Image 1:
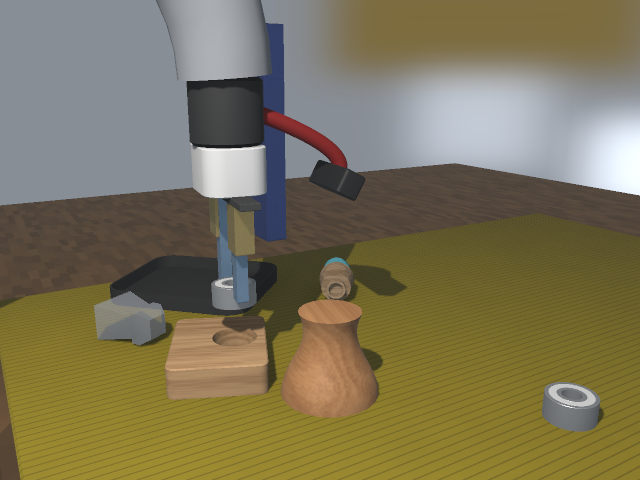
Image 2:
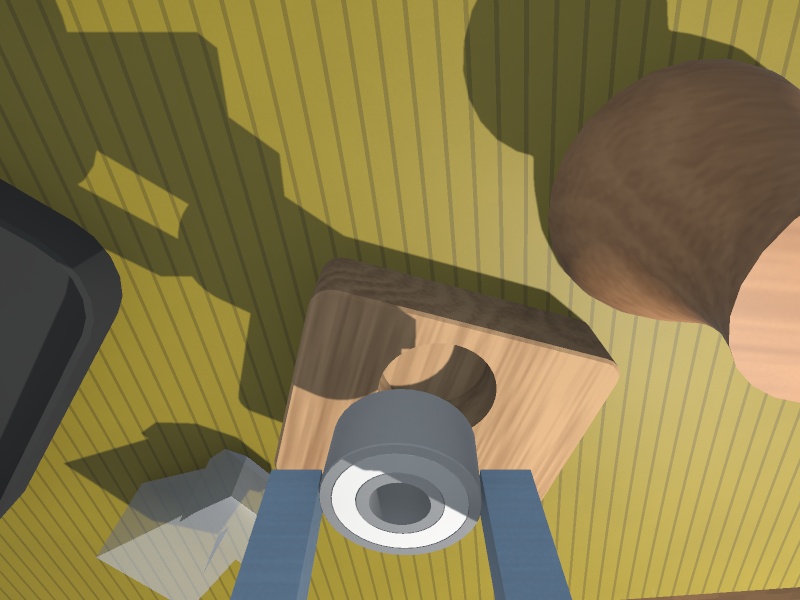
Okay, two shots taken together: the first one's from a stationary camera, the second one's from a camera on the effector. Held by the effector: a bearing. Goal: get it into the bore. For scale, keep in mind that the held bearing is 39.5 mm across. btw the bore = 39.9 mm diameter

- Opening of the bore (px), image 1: [234, 336]
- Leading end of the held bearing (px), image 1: [234, 302]
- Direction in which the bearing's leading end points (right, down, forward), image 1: [0.02, 0.98, 0.22]
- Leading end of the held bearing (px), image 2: [403, 445]
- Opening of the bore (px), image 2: [437, 393]
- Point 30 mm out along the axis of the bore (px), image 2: [444, 462]
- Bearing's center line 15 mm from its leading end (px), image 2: [400, 490]
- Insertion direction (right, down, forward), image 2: [0.00, -0.47, 0.88]
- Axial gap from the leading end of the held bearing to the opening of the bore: 27.8 mm
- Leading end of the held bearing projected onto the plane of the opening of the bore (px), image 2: [403, 383]
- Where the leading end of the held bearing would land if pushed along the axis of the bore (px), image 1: [235, 331]

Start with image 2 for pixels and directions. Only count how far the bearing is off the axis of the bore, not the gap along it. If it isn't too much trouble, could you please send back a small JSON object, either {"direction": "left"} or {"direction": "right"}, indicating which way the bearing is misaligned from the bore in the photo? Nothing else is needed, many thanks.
{"direction": "left"}

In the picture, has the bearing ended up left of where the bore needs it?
Yes

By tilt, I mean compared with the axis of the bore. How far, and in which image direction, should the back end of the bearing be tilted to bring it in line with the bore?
3° to the right

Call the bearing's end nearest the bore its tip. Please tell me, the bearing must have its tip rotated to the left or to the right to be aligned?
To the left.

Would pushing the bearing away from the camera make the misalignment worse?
No

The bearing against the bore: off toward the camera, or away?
toward the camera
